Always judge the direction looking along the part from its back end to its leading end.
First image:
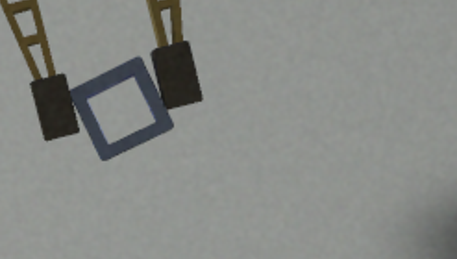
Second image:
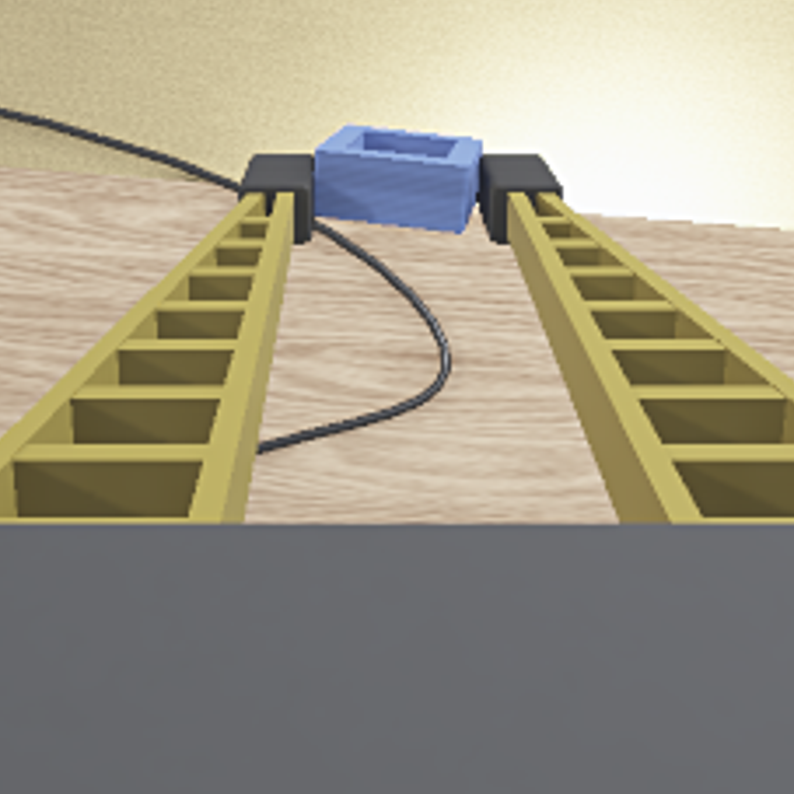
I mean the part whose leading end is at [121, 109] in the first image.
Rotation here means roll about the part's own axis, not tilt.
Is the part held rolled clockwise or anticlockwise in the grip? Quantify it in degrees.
clockwise, 11 degrees
